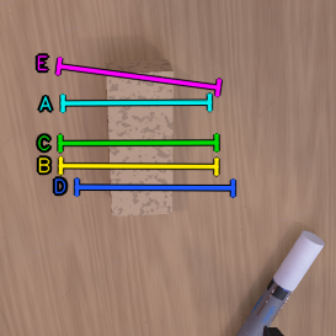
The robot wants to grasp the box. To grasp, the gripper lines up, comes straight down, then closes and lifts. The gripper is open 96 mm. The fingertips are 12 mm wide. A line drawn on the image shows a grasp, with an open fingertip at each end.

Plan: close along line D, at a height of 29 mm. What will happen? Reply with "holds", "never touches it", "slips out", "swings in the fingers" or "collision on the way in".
never touches it
